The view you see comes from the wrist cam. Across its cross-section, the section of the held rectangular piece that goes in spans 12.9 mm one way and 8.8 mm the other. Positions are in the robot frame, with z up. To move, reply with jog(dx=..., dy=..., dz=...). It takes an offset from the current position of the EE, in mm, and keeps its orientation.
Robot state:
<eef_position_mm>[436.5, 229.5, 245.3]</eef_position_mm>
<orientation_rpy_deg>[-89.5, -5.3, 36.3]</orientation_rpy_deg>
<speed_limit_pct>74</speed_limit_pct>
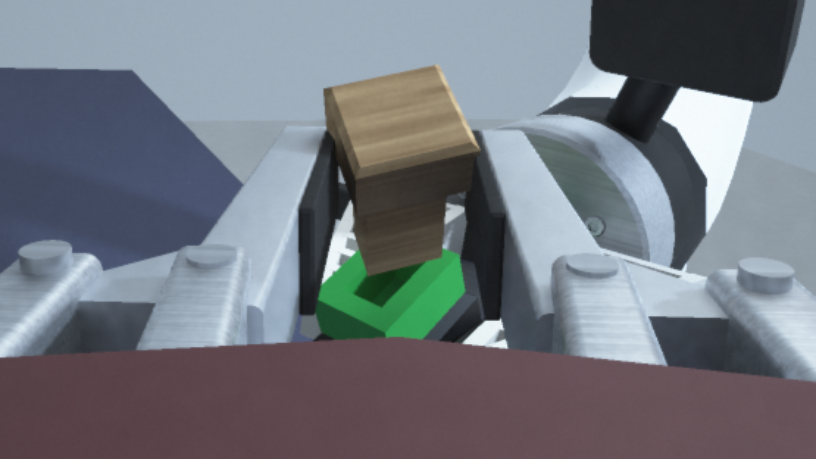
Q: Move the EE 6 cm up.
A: jog(dx=0.0, dy=0.0, dz=60.0)
